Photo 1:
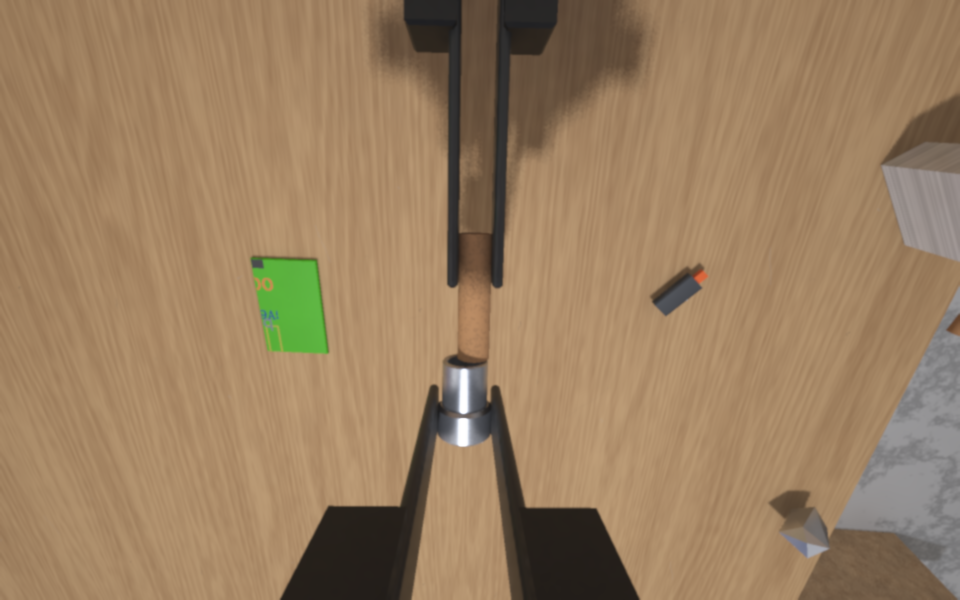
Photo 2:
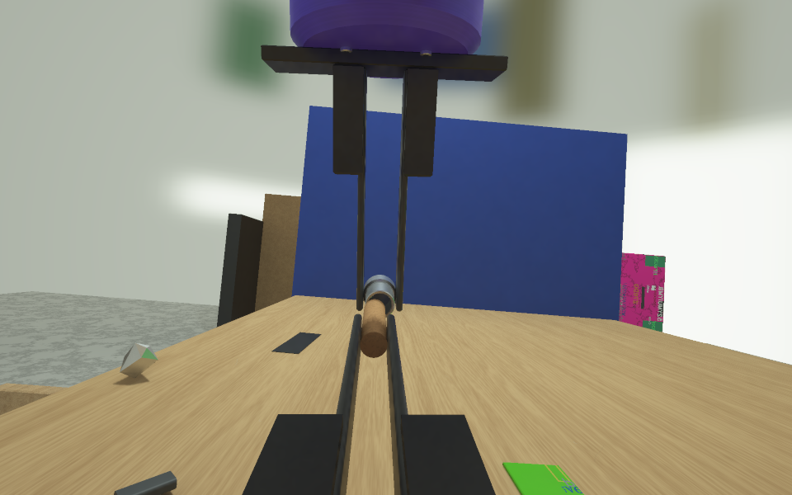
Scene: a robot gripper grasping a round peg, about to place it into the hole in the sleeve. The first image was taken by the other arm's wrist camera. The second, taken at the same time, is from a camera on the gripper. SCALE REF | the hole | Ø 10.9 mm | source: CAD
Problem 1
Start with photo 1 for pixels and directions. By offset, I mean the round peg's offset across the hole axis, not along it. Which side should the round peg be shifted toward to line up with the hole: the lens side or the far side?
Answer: the lens side
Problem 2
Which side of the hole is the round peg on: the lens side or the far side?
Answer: the far side
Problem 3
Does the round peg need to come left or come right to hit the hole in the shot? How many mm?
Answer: Left, 2.5 mm
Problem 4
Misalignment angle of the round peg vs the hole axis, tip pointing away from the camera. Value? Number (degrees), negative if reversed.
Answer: 1
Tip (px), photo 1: (473,357)
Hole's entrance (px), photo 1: (465,360)
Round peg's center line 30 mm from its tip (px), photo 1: (475,262)
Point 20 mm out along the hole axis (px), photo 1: (466,296)
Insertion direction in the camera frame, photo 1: [-0.02, 0.98, 0.19]
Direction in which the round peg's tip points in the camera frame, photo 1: [-0.02, 0.98, 0.20]
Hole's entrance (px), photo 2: (380,305)
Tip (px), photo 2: (374,309)
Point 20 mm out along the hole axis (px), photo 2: (380,321)
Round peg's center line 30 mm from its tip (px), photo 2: (374,335)
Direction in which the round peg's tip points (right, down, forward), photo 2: [-0.04, -0.15, 0.99]
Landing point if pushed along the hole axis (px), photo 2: (374,309)
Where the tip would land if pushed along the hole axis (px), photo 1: (473,357)
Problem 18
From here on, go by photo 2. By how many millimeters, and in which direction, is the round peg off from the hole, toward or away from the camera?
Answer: 2.0 mm away from the camera
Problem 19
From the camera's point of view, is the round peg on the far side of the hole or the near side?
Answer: The far side
